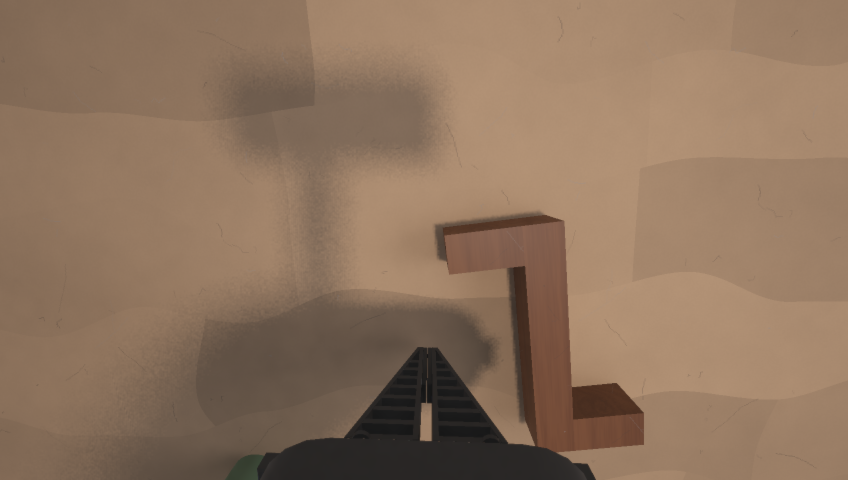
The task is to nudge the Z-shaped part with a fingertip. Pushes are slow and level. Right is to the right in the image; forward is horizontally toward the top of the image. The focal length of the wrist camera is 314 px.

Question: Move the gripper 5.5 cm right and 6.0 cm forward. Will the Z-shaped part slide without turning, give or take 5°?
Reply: No.

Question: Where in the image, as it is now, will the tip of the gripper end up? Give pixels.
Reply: [552, 233]

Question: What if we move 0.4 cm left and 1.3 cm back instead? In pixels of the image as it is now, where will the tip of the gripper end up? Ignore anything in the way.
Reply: [419, 379]

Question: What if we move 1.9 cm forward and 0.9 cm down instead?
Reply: [427, 311]

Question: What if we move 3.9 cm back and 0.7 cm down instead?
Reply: [427, 415]
